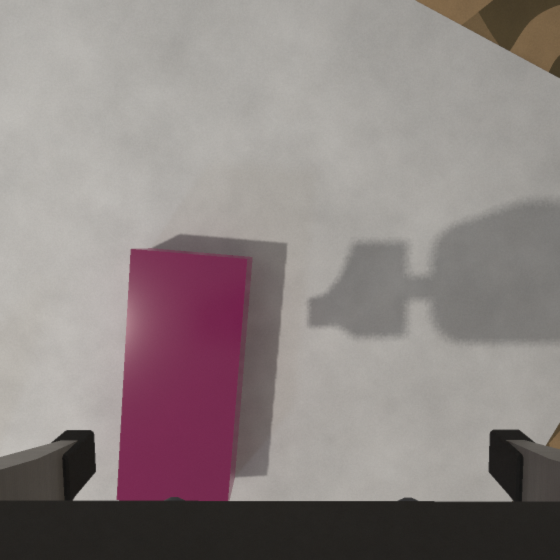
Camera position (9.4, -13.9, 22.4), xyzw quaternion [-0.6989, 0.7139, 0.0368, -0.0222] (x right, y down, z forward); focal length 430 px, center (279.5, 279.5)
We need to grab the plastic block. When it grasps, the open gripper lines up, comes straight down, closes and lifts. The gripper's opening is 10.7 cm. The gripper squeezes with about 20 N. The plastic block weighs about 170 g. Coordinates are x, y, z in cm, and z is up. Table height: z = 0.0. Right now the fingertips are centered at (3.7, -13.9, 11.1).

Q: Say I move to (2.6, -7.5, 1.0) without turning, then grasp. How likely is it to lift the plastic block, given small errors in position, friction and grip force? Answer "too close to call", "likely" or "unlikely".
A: likely

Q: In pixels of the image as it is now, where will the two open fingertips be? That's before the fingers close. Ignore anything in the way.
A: (62, 378) and (269, 378)

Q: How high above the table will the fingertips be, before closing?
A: 1.0 cm

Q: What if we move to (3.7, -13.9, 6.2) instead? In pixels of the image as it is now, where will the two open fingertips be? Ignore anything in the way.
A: (151, 390) and (428, 389)

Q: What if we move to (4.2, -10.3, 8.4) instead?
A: (26, 400) and (344, 399)

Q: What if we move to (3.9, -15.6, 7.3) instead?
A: (190, 394) and (487, 393)

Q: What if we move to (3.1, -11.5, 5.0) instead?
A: (105, 394) and (360, 393)

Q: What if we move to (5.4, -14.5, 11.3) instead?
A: (111, 393) and (516, 391)
